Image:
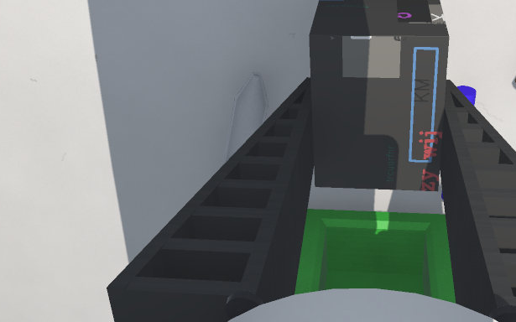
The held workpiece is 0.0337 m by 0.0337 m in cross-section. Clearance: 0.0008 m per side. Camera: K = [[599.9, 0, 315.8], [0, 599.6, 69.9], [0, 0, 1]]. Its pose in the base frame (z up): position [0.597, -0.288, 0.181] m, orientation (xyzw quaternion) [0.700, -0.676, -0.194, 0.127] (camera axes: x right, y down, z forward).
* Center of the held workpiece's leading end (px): (376, 154)
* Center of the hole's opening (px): (374, 259)
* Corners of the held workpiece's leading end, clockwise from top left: (325, 124), (429, 126), (438, 191), (314, 187)
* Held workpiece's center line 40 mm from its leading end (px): (378, 31)
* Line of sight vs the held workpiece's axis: 56°
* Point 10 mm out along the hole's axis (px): (375, 236)
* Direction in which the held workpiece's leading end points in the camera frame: [0.03, 0.90, 0.44]
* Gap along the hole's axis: 41.5 mm
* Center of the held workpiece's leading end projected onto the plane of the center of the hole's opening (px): (374, 259)
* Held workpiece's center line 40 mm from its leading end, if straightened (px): (378, 31)
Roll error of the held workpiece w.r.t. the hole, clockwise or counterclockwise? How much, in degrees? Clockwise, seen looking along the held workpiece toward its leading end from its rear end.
0°
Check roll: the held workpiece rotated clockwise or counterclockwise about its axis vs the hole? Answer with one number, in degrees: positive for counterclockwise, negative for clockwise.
0
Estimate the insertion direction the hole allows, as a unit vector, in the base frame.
[-1.00, -0.04, 0.00]
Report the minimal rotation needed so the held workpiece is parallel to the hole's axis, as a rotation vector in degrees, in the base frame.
[0, 0, 0]
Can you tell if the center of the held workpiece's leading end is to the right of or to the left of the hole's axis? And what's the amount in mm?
0.0 mm
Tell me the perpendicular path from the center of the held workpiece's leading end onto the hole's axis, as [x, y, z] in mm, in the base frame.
[0.0, 0.0, 0.0]
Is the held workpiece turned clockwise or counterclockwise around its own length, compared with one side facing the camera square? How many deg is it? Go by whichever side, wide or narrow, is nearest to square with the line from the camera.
0°
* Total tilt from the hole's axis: 0°
